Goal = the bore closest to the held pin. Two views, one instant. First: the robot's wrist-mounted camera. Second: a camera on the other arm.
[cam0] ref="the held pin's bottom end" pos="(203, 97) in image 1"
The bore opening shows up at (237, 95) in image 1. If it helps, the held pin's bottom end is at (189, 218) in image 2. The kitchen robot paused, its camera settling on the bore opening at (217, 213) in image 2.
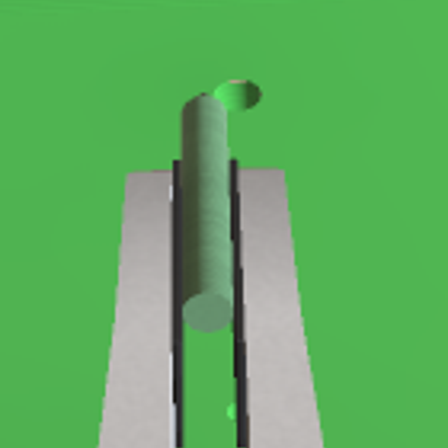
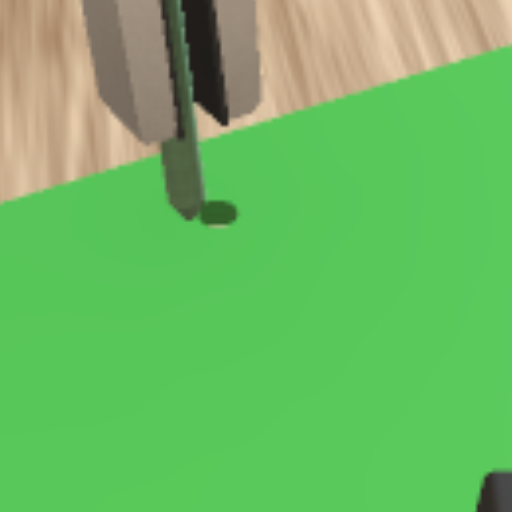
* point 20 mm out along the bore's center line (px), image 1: (247, 282)
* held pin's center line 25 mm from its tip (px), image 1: (207, 291)
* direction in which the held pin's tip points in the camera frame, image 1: [-0.02, -0.46, 0.89]
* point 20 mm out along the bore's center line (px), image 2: (216, 58)
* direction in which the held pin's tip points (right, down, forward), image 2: [0.12, 0.89, 0.45]
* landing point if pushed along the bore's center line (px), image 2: (189, 220)
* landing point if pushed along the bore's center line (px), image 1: (203, 95)
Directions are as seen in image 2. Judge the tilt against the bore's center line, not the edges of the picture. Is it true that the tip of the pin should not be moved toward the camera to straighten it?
Yes
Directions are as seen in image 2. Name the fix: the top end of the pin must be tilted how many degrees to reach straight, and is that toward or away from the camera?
11.2 degrees toward the camera
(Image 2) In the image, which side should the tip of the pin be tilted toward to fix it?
Left
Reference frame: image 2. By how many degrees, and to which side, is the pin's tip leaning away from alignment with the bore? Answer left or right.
6.0 degrees, right
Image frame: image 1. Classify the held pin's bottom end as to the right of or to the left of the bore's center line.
left
